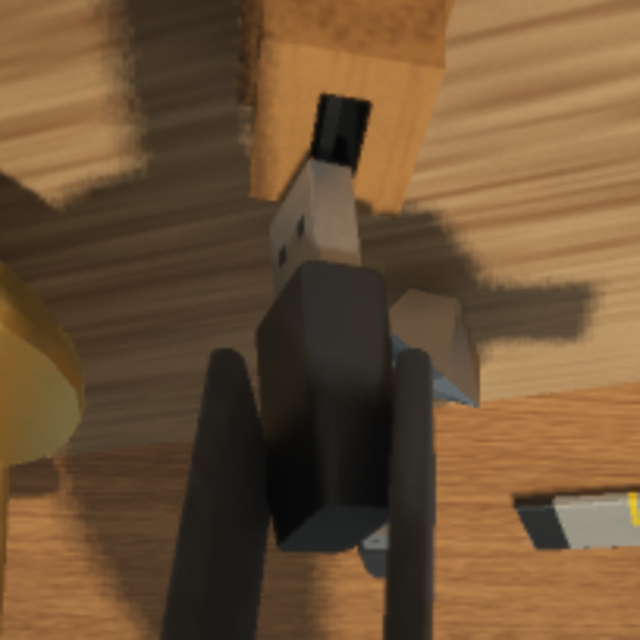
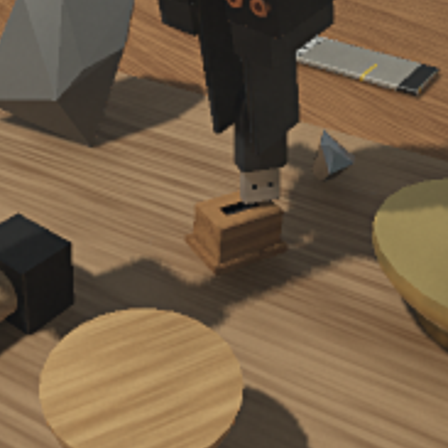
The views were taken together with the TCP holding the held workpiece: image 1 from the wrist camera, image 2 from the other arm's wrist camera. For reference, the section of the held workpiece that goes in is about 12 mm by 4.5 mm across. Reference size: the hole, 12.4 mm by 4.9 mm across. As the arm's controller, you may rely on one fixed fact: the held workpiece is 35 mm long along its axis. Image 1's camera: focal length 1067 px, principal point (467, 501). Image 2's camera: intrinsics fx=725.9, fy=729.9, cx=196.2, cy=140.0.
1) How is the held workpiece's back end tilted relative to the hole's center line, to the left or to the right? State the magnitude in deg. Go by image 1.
right, 7 degrees
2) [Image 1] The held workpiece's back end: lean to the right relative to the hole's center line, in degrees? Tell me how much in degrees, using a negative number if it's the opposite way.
7
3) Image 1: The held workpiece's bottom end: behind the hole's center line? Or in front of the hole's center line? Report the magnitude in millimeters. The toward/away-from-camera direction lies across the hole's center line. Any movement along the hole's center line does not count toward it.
behind, 6 mm
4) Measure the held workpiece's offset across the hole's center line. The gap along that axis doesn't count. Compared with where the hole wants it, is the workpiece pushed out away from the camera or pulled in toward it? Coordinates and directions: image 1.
Pushed out
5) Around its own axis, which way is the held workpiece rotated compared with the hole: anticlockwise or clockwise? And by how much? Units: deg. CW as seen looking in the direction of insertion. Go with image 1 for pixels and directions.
clockwise, 15 degrees
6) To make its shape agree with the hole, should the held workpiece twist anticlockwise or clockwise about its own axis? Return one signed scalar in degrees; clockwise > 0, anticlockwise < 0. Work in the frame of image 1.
-15
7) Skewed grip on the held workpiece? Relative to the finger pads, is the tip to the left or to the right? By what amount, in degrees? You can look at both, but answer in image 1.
left, 7 degrees
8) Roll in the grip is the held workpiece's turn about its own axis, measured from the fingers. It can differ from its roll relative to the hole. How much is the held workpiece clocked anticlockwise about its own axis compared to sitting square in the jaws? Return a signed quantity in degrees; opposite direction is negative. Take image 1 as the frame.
-28
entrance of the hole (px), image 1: (338, 139)
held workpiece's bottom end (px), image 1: (309, 196)
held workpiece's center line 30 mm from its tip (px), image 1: (332, 475)
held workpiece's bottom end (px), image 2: (259, 198)
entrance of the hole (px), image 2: (239, 207)
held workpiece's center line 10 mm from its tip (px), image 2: (260, 170)
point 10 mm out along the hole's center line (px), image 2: (241, 180)
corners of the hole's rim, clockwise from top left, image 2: (218, 208), (251, 198), (259, 206), (227, 216)
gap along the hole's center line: 3 mm
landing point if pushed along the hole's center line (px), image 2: (259, 205)
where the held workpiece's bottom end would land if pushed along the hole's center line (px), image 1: (310, 175)
